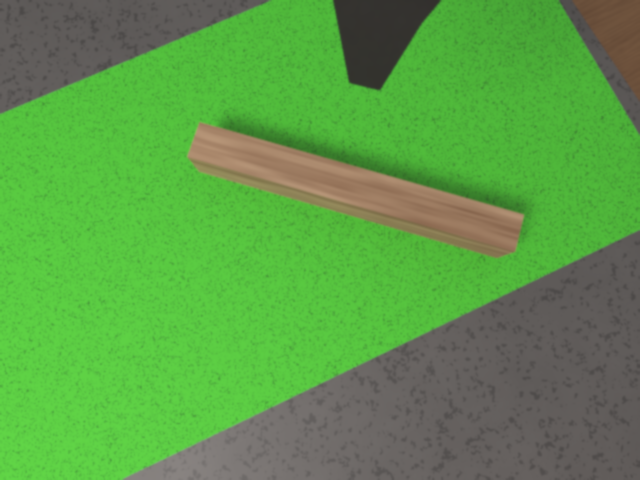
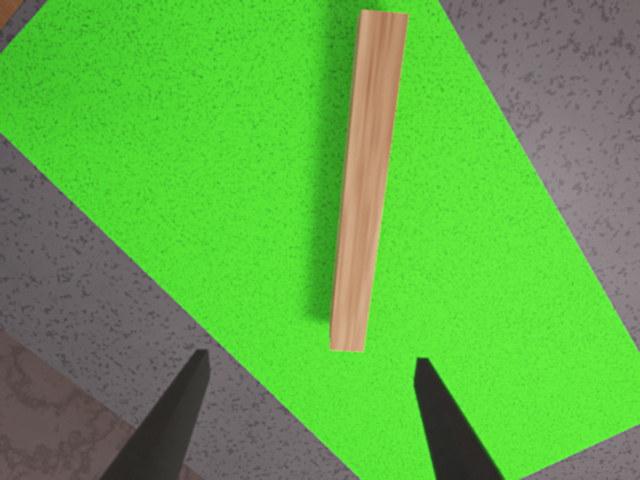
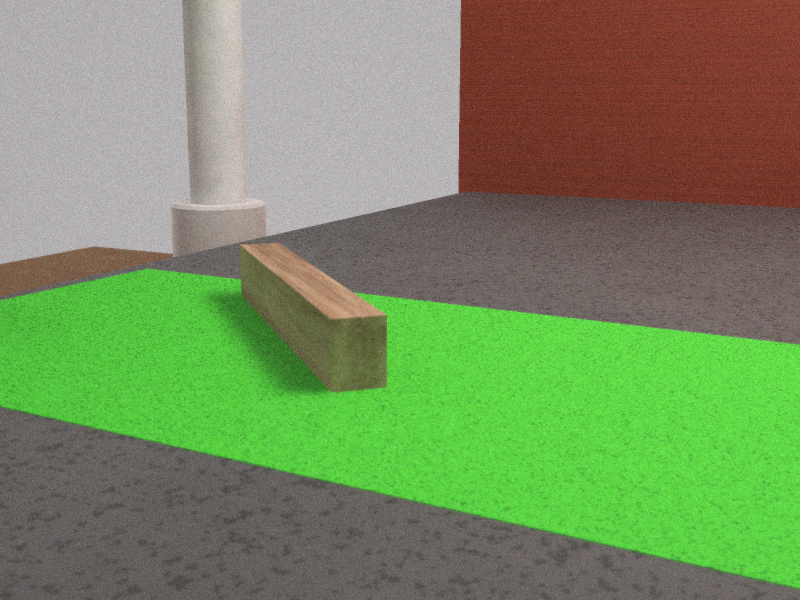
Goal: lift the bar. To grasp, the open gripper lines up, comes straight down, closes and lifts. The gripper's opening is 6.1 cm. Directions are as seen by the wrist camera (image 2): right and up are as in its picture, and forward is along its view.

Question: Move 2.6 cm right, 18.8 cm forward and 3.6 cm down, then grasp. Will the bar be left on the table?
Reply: No.

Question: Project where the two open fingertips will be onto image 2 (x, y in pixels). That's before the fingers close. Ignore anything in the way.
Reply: (310, 333) and (390, 336)

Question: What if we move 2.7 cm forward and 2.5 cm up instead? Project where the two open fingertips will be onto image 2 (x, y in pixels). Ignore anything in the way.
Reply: (230, 270) and (397, 276)

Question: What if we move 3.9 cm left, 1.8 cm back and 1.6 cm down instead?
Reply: (37, 448) and (278, 456)
